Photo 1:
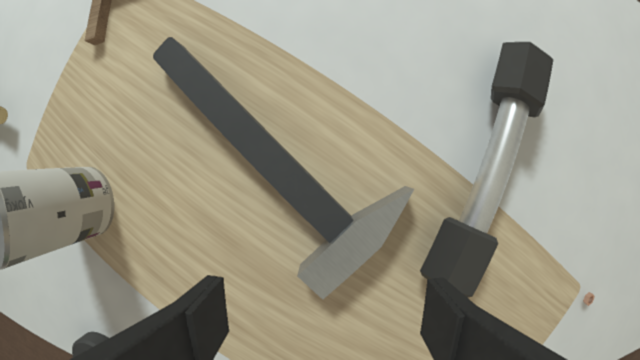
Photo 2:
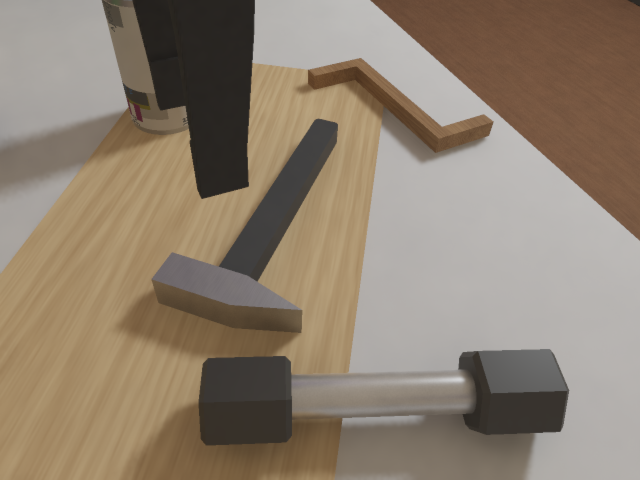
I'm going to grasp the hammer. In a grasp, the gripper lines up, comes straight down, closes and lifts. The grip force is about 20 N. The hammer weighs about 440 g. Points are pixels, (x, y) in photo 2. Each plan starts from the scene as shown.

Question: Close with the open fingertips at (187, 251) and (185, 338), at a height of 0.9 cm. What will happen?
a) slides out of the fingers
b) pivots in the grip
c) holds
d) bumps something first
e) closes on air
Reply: c

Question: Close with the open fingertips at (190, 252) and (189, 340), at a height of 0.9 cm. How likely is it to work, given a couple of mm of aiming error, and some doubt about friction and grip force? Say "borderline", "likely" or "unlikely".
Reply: likely
